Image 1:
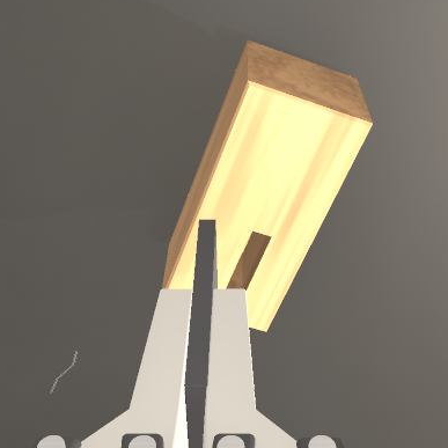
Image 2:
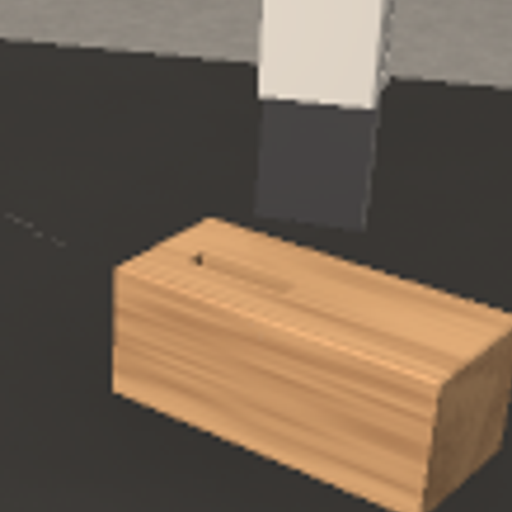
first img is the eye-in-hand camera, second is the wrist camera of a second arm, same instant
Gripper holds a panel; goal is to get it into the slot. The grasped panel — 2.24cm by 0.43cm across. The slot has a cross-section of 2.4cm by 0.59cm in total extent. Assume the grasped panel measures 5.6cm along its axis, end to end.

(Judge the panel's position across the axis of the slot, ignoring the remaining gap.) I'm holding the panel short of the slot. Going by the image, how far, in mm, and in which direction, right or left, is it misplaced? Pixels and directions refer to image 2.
13.0 mm, right

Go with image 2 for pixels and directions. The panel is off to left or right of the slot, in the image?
Right

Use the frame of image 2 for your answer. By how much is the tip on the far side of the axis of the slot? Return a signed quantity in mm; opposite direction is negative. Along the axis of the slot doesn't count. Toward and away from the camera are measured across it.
7.8

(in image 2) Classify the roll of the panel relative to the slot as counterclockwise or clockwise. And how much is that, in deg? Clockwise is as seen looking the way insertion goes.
20° counterclockwise

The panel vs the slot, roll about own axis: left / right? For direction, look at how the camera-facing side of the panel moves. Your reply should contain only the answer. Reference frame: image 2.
Right

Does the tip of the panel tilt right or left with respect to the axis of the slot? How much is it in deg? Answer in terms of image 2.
0°
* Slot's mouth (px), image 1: (247, 266)
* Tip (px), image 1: (208, 254)
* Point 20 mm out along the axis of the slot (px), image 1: (247, 313)
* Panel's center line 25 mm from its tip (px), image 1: (204, 317)
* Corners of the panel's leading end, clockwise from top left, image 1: (199, 218), (215, 218), (217, 287), (202, 287)
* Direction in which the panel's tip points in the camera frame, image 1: [-0.01, -0.50, 0.87]
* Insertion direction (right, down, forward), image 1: [0.00, -0.51, 0.86]
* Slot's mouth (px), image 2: (241, 272)
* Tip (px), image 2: (309, 220)
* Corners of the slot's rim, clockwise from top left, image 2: (186, 261), (203, 251), (298, 284), (282, 294)
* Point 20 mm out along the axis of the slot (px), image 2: (248, 181)
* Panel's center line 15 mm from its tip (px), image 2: (316, 151)
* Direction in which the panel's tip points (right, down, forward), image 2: [0.01, 0.85, 0.52]
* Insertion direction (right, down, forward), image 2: [0.01, 0.86, 0.51]
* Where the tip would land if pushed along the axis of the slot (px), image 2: (305, 260)
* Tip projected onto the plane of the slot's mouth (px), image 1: (210, 234)
